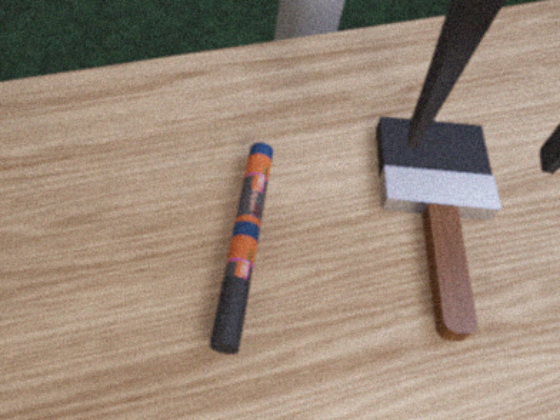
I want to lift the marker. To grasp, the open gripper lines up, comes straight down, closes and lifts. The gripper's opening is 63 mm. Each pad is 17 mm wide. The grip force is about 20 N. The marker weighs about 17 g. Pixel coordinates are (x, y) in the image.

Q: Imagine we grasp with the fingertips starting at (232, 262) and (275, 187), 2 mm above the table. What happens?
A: A finger hits the marker on the way in.
